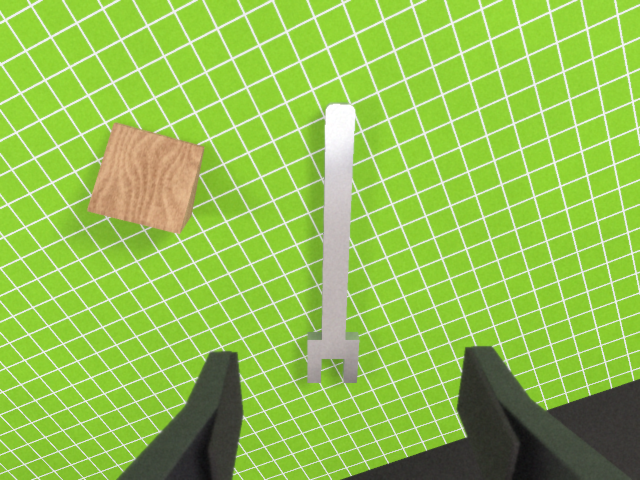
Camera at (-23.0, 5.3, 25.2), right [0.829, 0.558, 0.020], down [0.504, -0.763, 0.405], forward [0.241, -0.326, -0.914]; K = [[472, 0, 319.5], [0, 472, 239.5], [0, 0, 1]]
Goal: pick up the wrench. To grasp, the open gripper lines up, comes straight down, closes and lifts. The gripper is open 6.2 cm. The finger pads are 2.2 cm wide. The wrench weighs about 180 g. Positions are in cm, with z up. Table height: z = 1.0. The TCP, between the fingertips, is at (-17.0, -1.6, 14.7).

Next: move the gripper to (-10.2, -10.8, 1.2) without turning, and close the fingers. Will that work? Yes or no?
Yes

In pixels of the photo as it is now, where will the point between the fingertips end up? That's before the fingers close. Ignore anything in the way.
(337, 378)

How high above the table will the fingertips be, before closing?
0.2 cm
